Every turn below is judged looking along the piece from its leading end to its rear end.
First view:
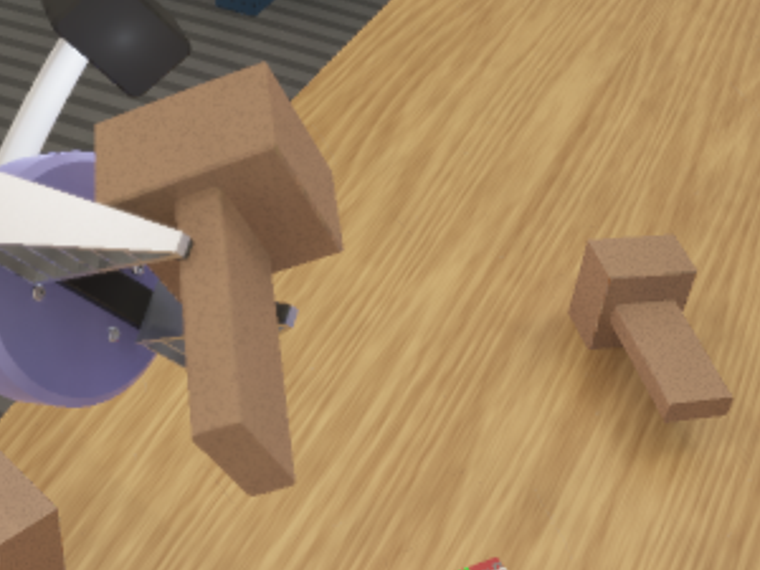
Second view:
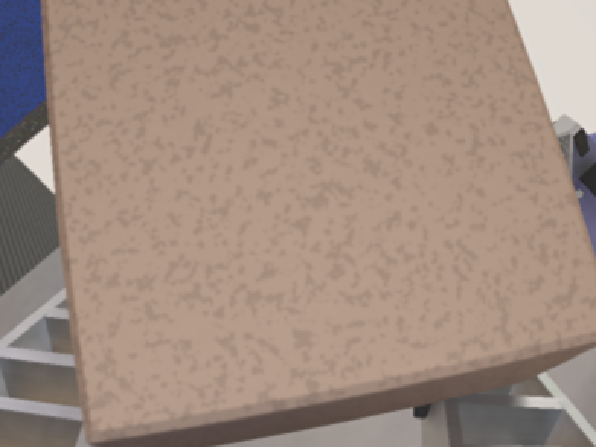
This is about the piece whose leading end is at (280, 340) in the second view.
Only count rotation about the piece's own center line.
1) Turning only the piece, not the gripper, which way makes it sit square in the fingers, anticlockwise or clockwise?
Anticlockwise
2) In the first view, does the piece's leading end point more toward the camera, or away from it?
Toward
